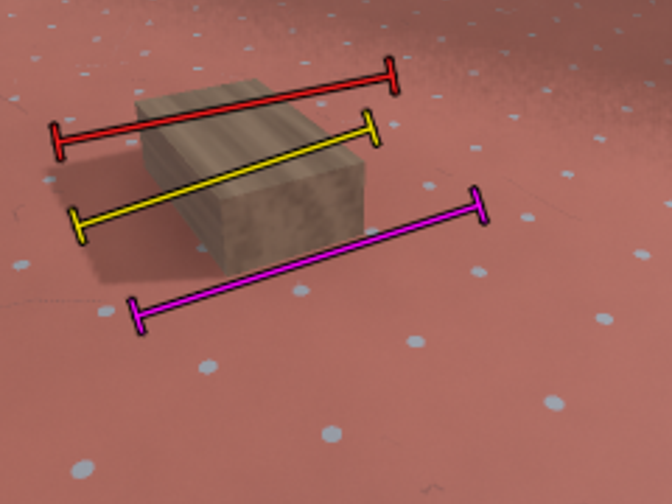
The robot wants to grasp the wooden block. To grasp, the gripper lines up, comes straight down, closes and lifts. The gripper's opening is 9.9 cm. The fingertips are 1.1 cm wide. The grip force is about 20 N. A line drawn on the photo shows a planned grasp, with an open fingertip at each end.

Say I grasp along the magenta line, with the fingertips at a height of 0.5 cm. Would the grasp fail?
Yes
